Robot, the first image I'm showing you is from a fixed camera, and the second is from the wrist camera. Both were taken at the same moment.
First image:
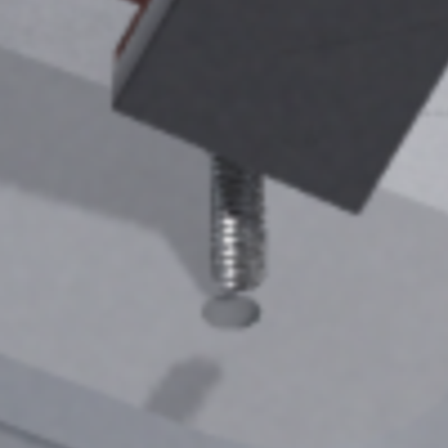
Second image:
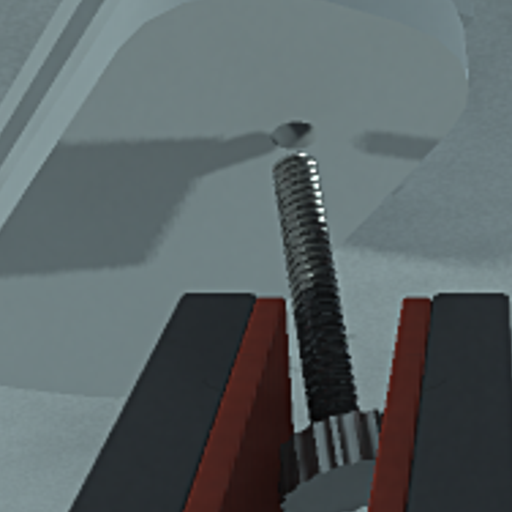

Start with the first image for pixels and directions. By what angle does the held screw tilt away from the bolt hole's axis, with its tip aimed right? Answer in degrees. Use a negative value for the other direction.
0.4
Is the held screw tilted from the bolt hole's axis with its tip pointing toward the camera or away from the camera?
away
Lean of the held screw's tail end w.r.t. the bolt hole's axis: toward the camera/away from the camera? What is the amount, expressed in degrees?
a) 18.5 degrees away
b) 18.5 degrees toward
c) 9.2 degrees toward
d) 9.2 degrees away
c
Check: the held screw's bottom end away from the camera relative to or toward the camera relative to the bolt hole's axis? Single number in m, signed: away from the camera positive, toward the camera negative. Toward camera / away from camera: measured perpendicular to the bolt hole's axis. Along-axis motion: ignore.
0.0000
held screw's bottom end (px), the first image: (239, 275)
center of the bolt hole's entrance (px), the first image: (231, 311)
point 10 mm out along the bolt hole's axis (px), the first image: (229, 201)
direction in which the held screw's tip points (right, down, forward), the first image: [-0.04, 0.67, 0.74]
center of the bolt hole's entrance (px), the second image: (295, 135)
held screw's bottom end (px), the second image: (294, 164)
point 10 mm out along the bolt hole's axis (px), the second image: (292, 238)
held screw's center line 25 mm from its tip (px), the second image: (341, 455)
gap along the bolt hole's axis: 0.0033 m
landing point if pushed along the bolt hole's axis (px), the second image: (294, 131)
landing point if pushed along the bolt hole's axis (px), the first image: (239, 312)
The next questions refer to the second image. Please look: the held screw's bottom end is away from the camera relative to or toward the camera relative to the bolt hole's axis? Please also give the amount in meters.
toward, 0.0006 m
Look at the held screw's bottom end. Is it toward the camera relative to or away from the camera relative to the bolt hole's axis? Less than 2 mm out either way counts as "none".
none
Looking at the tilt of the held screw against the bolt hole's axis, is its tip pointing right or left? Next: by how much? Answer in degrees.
left, 9.2 degrees
